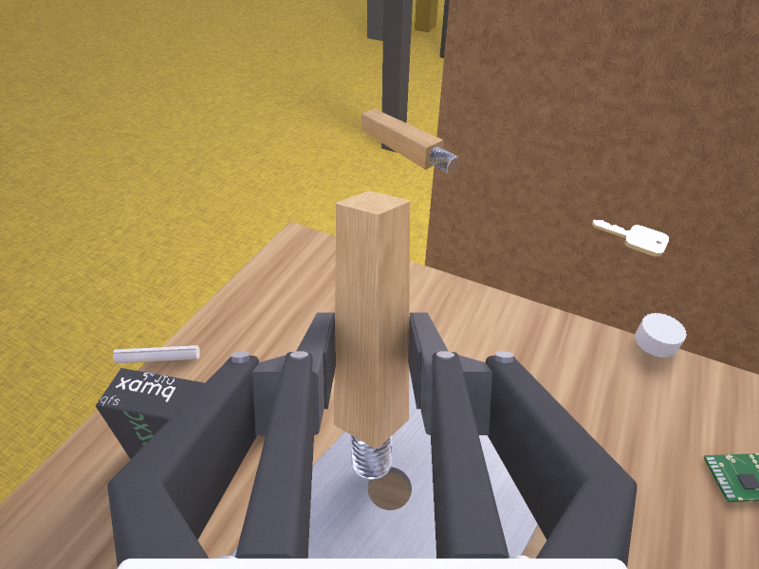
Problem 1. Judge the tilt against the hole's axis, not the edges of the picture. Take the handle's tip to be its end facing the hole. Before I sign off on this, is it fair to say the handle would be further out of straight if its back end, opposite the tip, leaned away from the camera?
Yes
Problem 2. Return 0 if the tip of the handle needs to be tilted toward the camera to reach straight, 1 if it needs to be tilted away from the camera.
1
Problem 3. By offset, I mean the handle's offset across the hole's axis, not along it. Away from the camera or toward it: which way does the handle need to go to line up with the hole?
toward
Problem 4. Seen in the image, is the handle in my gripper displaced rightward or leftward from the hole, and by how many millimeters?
Leftward, 7 mm
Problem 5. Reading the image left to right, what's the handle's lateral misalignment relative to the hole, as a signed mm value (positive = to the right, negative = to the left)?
-7 mm
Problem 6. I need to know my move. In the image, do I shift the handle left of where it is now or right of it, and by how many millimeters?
Right of it, 7 mm
